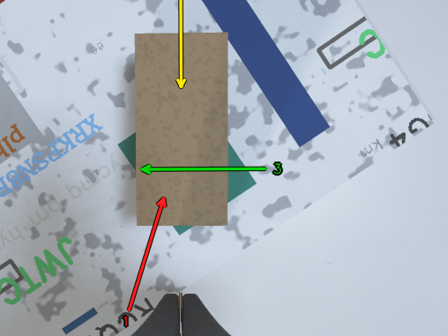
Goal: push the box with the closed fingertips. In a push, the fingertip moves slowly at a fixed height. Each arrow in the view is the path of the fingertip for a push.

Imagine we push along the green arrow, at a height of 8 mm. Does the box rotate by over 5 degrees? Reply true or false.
true
